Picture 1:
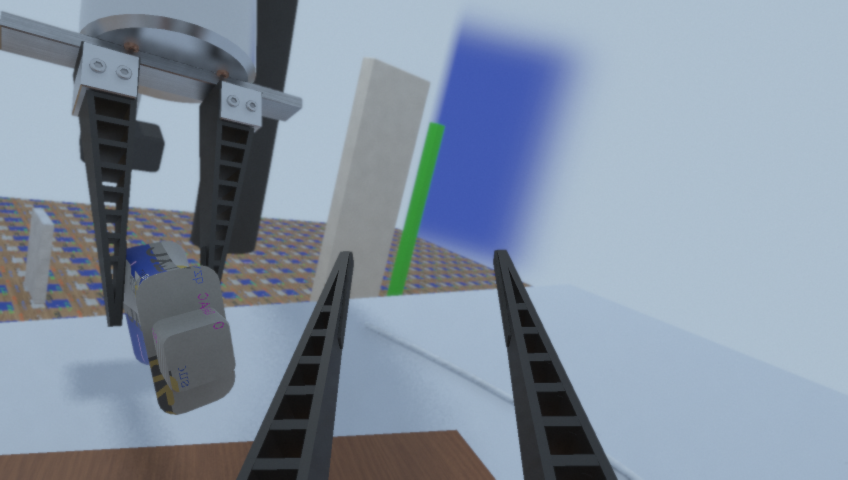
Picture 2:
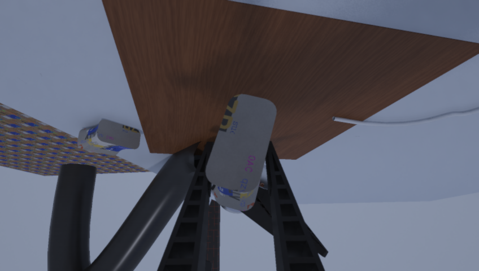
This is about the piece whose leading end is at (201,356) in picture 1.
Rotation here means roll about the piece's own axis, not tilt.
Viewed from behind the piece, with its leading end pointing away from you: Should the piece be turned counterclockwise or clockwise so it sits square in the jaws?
Counterclockwise

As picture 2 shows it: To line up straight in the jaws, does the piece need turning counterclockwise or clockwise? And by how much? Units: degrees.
Counterclockwise, 16°
